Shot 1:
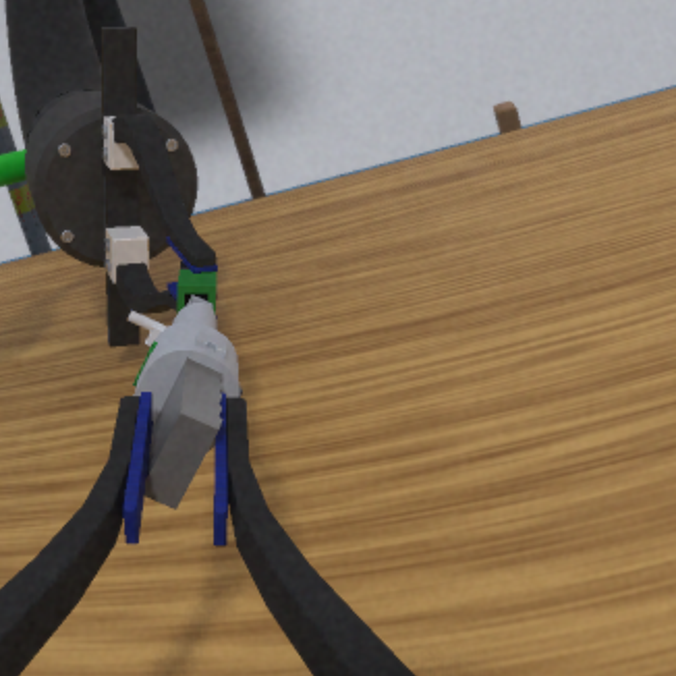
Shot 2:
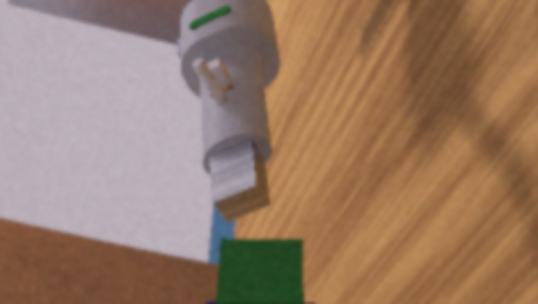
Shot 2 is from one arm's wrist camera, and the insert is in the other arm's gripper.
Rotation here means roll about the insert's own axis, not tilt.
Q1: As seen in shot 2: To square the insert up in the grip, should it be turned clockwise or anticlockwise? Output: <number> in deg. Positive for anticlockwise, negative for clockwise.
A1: -25
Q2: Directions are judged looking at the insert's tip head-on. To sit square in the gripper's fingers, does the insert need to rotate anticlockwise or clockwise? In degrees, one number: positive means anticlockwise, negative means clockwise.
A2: -25
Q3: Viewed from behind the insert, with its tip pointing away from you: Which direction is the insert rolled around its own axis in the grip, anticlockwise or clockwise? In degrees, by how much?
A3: Clockwise, 25°
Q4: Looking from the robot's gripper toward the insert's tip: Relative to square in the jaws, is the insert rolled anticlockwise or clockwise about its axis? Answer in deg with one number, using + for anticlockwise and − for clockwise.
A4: -25
